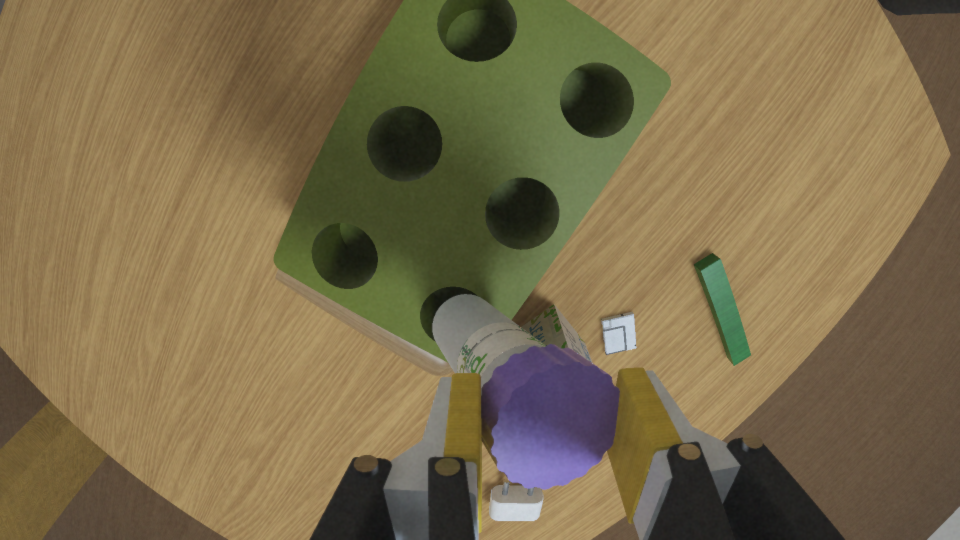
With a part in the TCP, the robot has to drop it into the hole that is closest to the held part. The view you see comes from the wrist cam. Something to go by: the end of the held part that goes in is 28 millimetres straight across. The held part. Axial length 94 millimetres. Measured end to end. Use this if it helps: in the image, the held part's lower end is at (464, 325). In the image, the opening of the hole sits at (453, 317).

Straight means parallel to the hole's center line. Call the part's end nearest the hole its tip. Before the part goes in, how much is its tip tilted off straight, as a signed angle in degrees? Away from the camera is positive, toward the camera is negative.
+14.1°
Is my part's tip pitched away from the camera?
Yes.
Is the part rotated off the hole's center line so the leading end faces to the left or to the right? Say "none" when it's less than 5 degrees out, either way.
left
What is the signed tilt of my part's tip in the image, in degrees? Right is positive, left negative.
-15.0°
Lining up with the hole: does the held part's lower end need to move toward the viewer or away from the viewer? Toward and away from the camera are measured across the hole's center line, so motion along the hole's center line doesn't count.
toward
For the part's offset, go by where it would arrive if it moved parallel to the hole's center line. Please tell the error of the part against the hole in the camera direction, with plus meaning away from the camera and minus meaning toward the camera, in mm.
+0.8 mm
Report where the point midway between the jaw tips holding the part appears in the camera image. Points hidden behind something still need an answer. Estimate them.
(547, 412)
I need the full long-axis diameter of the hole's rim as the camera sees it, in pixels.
68
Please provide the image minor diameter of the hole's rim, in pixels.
60
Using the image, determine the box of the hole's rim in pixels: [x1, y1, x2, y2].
[420, 286, 488, 347]
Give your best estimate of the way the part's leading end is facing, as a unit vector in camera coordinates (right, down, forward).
[-0.28, -0.15, 0.95]
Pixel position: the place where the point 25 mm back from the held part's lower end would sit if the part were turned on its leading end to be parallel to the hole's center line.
(461, 357)
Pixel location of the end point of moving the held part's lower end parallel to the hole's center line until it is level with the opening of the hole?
(464, 320)
